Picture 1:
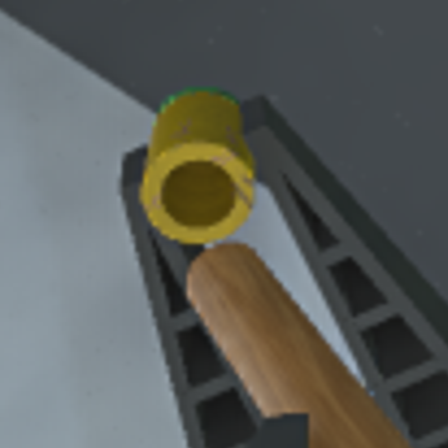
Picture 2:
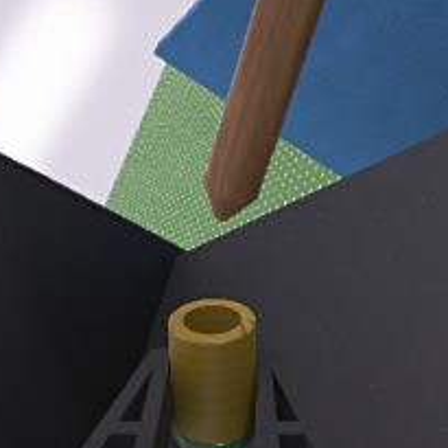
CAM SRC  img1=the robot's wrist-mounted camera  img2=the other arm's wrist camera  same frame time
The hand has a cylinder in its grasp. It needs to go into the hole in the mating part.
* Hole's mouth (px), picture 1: (198, 194)
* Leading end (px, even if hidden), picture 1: (210, 257)
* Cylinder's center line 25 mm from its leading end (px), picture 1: (264, 332)
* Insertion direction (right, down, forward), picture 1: [-0.15, -0.33, 0.93]
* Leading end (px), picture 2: (220, 217)
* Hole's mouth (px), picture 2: (212, 319)
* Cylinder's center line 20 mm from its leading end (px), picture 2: (248, 132)
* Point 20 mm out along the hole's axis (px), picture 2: (210, 236)
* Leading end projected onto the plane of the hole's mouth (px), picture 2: (222, 320)
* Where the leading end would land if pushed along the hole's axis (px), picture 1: (213, 192)
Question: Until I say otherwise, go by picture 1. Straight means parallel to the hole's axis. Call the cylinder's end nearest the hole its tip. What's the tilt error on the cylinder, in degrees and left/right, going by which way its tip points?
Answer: 18.6° left
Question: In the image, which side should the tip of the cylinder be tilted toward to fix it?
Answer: Right
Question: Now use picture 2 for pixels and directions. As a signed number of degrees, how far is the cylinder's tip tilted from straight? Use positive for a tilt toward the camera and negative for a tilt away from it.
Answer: -8.1°
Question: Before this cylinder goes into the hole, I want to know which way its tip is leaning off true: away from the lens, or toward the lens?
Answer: Away from the lens
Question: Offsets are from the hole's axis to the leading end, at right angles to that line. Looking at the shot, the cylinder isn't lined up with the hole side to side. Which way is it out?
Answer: Right
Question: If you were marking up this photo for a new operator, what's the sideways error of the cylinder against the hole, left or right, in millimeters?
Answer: Right, 2.4 mm
